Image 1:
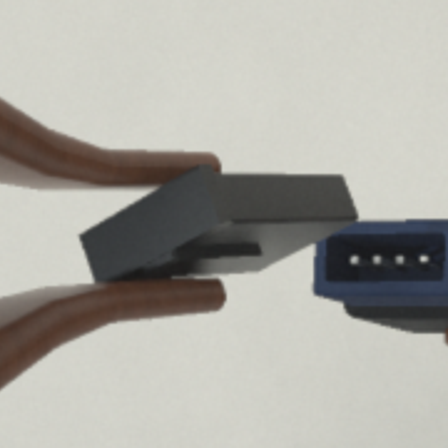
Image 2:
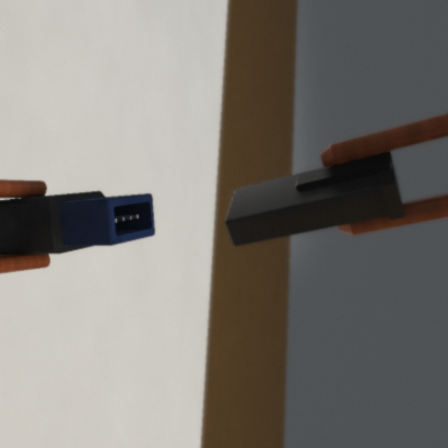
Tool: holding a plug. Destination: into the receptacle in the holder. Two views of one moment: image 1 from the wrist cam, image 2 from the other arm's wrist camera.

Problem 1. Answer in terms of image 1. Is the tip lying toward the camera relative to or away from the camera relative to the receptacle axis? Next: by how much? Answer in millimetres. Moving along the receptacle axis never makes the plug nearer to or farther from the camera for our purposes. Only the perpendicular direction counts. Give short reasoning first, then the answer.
Image 1: tip at (299, 224), receptacle at (383, 257)
Image 2: tip at (233, 217), receptacle at (133, 218)
Let g be the gap along the axis, d the offset away from image 1's camera, and s the offset downward in image 1
s ≈ -0.3 mm
In image 1 it looks 9.9 mm out along the axis: 0.4 g + 0.92 d = 9.9
In image 2 it looks 18.3 mm out along the axis: 0.88 g + 0.46 d + 0.13 s = 18.3
Solving: g = 19.7 mm, d = 2.2 mm
So: 2.2 mm away
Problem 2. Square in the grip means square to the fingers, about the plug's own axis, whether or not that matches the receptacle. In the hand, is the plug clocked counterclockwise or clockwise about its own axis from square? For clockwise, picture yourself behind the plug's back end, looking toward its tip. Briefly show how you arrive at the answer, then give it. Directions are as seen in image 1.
Across its tip, its midline runs from (290, 201) to (307, 247)
Square in the fingers, that would run from (298, 199) to (299, 249)
So it's rolled about 22° counterclockwise
So: Counterclockwise
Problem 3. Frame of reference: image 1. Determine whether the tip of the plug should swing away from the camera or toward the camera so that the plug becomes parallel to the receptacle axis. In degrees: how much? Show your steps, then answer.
Tip at (299, 224)
20 mm back along its center line: (187, 228)
If it were straight, that would be at (211, 192)
The difference has a component of 12.8 px away from the camera
At about 8.7 px/mm, that's 12.8 / 8.7 = 1.5 mm
Its back end leans asin(1.5 / 20) = 4° that way, so its tip points toward the camera
So: 4° away
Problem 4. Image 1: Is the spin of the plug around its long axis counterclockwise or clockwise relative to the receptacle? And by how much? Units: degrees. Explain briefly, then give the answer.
Across its tip, its midline runs from (290, 201) to (307, 247)
Matched to the receptacle, that would run from (298, 199) to (299, 249)
So it's rolled about 22° counterclockwise
So: 22° counterclockwise
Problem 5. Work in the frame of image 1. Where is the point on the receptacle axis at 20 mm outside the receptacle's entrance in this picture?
(313, 232)
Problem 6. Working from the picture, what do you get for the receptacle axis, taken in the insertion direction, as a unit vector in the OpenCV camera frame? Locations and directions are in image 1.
[0.52, 0.14, 0.84]
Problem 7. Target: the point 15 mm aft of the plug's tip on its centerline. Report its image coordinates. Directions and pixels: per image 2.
(321, 197)
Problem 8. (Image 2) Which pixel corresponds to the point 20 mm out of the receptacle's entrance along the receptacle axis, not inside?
(230, 212)
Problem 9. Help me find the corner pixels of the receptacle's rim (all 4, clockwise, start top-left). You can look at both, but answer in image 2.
(113, 206), (150, 201), (152, 228), (115, 236)
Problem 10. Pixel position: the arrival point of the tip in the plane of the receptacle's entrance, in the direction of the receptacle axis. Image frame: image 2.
(138, 221)
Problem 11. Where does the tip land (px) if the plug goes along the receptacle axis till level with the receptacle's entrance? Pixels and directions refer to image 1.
(369, 250)
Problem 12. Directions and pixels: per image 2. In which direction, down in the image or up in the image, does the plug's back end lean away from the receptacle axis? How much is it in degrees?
10° up
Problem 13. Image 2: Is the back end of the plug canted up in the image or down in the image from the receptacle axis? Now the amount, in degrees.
10° up
